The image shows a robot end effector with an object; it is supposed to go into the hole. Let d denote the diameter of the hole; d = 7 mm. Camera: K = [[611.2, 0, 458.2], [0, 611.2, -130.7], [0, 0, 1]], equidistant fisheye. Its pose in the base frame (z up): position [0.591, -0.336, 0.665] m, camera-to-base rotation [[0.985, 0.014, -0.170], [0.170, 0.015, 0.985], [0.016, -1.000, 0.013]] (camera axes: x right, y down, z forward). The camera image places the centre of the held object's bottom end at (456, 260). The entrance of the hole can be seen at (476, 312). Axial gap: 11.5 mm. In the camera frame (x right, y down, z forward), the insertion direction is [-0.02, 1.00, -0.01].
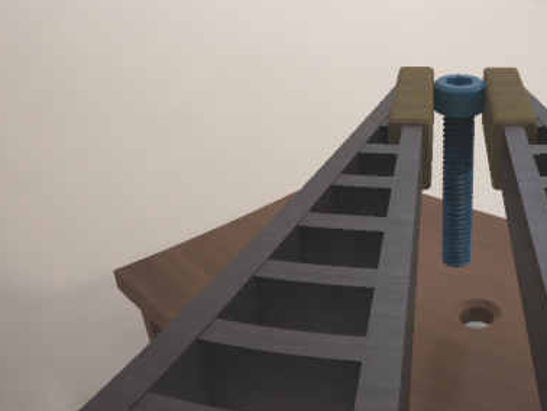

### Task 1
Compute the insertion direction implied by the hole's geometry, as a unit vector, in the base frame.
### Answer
[0.00, 0.00, -1.00]

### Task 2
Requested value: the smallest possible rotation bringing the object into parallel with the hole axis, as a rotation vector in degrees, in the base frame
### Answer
[0, 0, 0]

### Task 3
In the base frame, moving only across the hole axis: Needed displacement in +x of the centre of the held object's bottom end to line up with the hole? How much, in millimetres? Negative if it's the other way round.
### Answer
5

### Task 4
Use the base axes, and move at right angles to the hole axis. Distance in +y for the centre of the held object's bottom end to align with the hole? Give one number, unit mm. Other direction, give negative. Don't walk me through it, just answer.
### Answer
-3

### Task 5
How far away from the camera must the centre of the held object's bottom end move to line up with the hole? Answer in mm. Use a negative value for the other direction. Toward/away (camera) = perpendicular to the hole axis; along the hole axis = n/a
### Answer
-4

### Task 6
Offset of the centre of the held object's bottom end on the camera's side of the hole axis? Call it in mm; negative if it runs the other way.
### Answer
-4

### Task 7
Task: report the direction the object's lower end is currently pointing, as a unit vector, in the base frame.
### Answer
[0.00, 0.00, -1.00]

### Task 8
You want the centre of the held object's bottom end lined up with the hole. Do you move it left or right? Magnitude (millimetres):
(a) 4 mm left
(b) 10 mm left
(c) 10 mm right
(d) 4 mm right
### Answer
d
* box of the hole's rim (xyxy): [459, 302, 494, 323]
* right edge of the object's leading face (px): (471, 260)
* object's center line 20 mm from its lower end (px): (457, 176)
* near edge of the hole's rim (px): (476, 323)
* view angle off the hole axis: 49°
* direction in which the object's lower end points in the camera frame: [-0.02, 1.00, -0.01]
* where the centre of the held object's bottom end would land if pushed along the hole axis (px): (455, 301)
